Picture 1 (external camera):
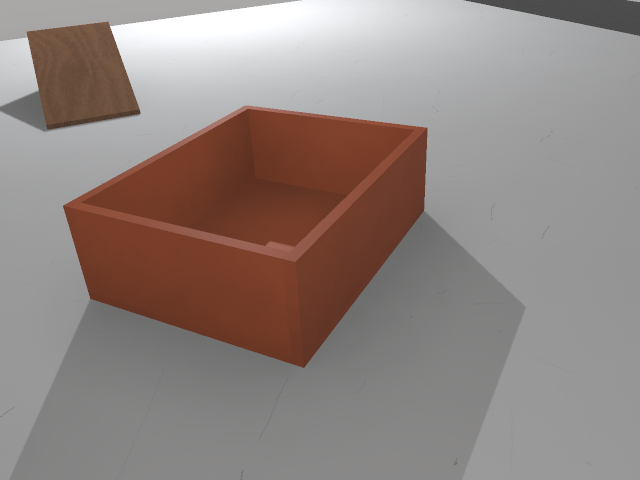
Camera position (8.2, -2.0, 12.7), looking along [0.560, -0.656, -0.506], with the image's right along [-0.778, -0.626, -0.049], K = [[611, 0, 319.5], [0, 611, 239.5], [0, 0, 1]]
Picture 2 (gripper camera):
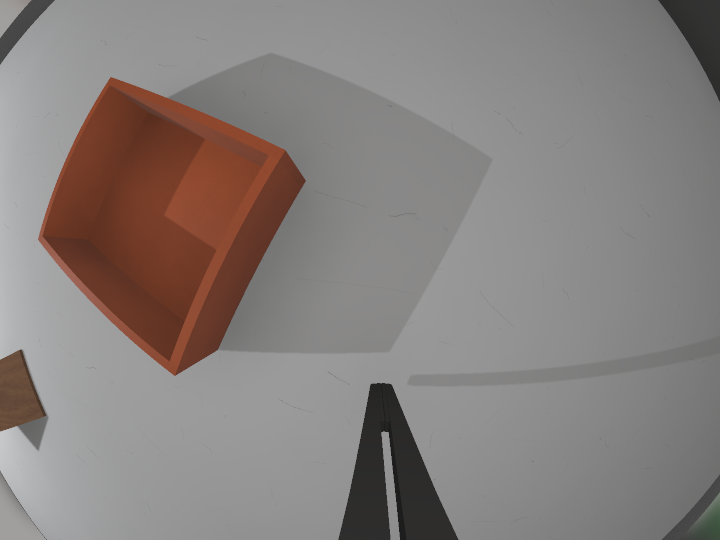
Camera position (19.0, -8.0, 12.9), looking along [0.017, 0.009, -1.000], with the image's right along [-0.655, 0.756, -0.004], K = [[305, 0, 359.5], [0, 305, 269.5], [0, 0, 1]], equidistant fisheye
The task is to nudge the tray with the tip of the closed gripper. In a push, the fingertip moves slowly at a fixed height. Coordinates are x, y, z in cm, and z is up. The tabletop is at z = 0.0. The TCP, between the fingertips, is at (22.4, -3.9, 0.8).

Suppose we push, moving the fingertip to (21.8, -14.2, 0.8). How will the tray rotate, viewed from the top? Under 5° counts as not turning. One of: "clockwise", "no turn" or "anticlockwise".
anticlockwise

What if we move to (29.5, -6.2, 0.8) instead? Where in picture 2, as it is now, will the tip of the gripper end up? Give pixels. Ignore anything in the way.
(246, 451)

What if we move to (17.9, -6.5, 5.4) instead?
(432, 268)
